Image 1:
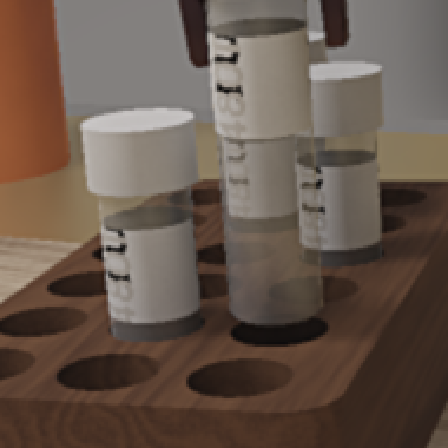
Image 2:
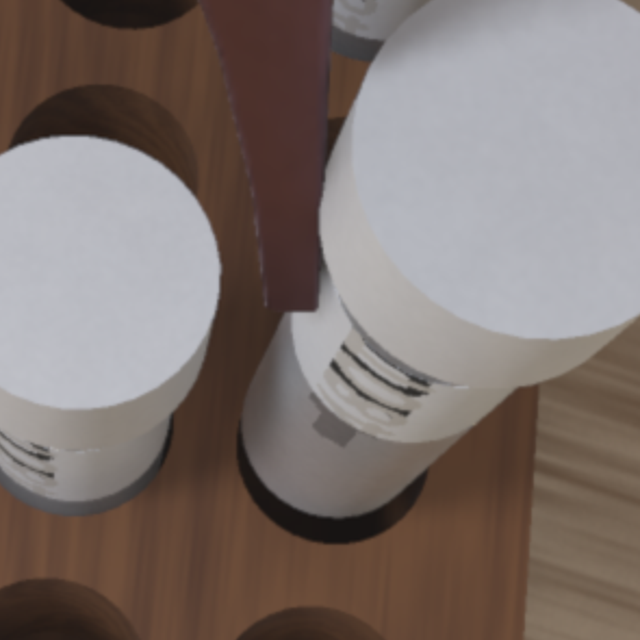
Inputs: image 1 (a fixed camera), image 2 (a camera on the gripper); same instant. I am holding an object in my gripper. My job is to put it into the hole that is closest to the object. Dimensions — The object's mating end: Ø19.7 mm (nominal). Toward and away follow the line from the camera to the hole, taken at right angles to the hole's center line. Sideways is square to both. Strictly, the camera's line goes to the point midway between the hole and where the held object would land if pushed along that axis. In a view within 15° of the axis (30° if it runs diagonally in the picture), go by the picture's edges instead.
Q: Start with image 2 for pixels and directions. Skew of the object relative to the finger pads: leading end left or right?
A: Left
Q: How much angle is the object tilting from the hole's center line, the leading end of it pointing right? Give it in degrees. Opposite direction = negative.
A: -2
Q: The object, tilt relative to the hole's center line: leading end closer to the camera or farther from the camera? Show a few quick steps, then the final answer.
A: Leading end at (333, 426)
50 mm back along its center line: (431, 296)
If it were straight, that would be at (421, 260)
The difference has a component of 25.9 px closer to the camera
At about 11.81 px/mm, that's 25.9 / 11.81 = 2.2 mm
Its top leans asin(2.2 / 50) = 3° that way, so its leading end points farther from the camera
Answer: Farther
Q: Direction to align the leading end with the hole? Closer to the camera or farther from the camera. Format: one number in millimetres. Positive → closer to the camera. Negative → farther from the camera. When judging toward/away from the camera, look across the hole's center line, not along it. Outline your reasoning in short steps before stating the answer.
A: Image 2: leading end at (333, 426), hole at (333, 448)
Image 1: leading end at (276, 311), hole at (279, 329)
Let g be the gap along the axis, d the offset away from image 2's camera, and s the offset to the right in image 2
s ≈ -1.2 mm
In image 2 it looks 2.0 mm out along the axis: 0.29 g + 0.96 d + 0.01 s = 2.0
In image 1 it looks 4.0 mm out along the axis: 0.94 g + 0.25 d - 0.21 s = 4.0
Solving: g = 3.7 mm, d = 1.0 mm
Answer: +1.0
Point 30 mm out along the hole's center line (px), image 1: (269, 193)
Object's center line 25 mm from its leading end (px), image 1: (269, 199)
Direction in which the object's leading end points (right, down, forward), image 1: [0.07, 0.93, 0.35]
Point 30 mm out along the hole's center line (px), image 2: (379, 366)
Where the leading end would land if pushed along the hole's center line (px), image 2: (328, 436)
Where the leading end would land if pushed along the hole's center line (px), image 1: (277, 327)
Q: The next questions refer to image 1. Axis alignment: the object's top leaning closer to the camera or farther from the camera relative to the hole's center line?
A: Closer
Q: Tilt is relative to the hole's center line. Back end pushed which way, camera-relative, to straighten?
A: Away from the camera.
